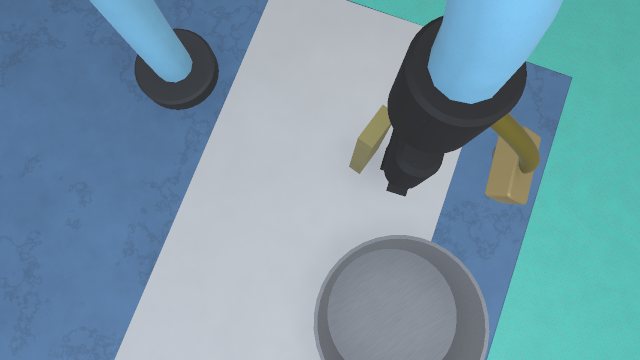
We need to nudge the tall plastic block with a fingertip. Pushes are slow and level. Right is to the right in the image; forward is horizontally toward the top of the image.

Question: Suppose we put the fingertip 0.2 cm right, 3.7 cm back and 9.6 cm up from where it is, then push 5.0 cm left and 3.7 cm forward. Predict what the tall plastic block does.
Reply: It starts to tip over.
